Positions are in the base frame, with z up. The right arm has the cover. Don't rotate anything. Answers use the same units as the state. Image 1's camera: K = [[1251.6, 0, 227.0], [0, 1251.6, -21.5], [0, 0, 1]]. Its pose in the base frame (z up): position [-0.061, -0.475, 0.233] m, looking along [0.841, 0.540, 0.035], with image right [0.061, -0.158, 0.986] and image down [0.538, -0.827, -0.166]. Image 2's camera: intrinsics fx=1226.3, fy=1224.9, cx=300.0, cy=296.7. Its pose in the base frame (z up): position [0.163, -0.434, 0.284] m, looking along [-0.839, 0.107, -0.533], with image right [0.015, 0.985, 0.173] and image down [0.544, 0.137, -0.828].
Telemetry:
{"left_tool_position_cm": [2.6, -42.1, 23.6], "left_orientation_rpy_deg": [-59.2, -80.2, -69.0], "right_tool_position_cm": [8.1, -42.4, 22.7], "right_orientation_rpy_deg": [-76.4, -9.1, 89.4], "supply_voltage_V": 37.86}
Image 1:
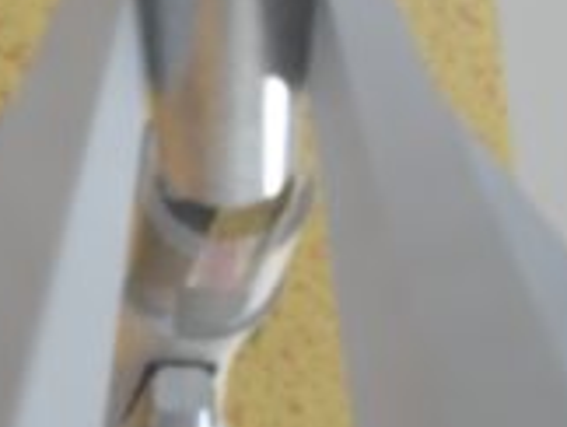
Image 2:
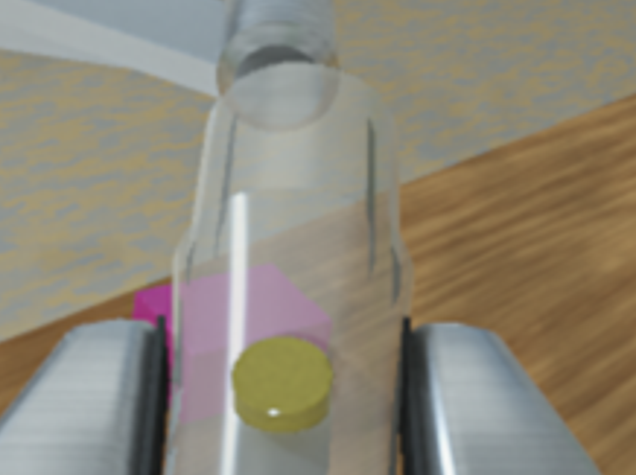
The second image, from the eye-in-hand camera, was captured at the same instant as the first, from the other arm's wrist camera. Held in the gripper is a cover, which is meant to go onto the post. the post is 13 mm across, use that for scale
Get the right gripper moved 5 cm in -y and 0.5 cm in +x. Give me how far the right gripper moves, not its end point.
[0.5, -5.0, 0.0]
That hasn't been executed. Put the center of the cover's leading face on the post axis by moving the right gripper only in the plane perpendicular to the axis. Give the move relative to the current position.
[0.0, -0.2, 0.0]
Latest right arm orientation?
[-76.4, -9.1, 89.4]
